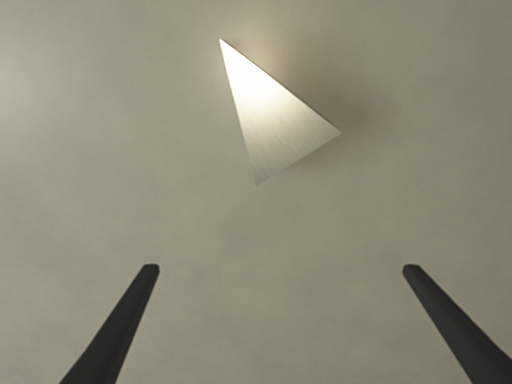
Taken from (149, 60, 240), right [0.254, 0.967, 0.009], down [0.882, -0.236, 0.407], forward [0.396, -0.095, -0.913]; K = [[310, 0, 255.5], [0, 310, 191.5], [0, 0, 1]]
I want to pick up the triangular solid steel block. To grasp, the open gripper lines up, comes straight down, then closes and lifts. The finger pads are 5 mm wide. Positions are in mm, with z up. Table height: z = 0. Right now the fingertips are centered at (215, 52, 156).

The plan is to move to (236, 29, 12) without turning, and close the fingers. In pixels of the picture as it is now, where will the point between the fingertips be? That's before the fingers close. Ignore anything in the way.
(243, 181)

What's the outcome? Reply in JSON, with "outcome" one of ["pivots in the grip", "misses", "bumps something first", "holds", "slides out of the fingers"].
{"outcome": "misses"}
